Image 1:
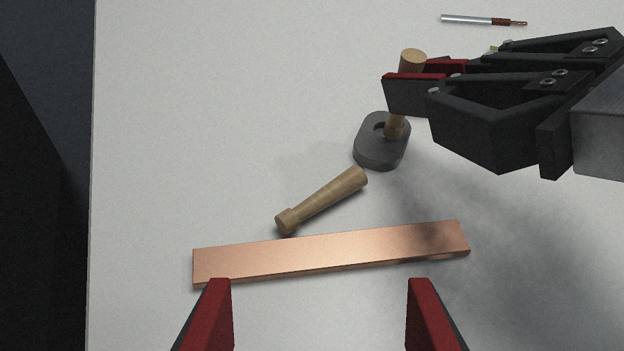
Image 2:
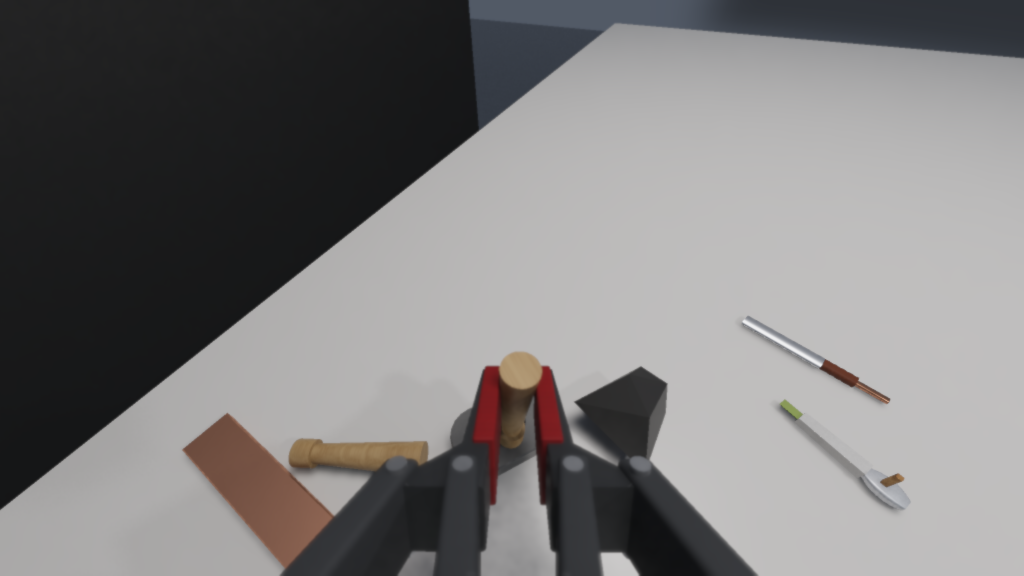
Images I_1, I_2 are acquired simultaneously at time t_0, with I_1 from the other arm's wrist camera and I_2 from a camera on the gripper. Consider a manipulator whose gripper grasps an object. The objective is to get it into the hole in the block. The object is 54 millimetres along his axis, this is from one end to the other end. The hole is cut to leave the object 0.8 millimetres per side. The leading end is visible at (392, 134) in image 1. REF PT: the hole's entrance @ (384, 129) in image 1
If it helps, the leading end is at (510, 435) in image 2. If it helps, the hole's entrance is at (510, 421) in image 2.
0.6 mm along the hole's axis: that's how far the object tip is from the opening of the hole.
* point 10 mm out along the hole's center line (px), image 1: (386, 116)
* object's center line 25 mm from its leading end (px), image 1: (401, 100)
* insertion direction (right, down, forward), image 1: [-0.02, 0.64, 0.77]
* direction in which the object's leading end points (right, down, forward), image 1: [-0.08, 0.67, 0.73]
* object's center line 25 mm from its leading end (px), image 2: (514, 409)
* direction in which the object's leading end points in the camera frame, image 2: [-0.07, 0.68, 0.73]
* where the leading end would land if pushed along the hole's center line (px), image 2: (510, 435)
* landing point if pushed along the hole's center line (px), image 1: (392, 134)

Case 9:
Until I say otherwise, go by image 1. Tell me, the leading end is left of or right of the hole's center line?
right

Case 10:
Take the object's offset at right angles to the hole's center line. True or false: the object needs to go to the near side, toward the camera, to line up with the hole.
False

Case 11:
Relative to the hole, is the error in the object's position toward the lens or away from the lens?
Toward the lens

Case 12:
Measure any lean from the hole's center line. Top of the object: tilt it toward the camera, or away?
Toward

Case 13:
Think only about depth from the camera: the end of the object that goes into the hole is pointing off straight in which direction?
Toward the camera
